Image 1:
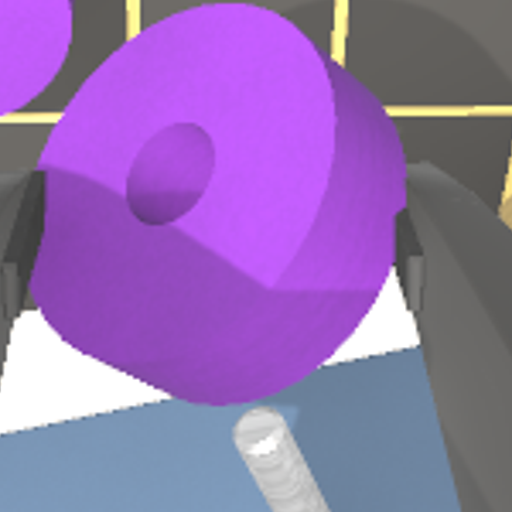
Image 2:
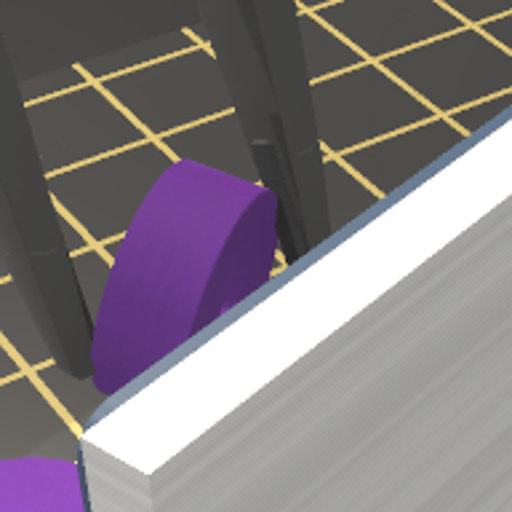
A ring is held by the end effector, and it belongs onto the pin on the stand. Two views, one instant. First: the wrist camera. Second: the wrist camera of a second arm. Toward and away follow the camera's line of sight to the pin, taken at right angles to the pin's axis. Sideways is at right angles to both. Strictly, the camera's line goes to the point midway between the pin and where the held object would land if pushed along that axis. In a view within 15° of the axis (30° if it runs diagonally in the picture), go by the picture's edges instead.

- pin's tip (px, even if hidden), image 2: (329, 363)
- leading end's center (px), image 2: (231, 308)
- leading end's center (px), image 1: (249, 225)
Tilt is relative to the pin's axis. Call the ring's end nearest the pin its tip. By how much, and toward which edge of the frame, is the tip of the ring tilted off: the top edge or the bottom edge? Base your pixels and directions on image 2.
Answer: 6° toward the top edge
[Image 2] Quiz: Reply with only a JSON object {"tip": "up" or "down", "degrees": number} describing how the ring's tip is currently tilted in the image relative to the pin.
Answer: {"tip": "up", "degrees": 6}
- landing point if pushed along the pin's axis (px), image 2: (362, 373)
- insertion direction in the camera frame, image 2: [0.80, 0.38, -0.46]
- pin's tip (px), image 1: (256, 426)
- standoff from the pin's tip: 2.6 cm
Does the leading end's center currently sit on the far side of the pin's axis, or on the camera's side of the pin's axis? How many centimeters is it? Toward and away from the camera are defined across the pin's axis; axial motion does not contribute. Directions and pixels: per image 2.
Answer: far side, 1.0 cm
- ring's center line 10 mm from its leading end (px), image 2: (172, 286)
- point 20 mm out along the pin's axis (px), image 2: (226, 312)
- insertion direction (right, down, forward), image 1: [0.29, 0.73, 0.62]
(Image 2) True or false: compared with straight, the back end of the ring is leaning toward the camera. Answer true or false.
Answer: true
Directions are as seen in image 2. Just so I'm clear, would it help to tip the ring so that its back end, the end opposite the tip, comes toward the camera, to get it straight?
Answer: No
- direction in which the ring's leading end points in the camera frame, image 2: [0.93, 0.34, -0.11]
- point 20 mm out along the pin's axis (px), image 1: (203, 325)
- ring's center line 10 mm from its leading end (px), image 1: (194, 189)
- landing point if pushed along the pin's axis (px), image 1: (313, 364)
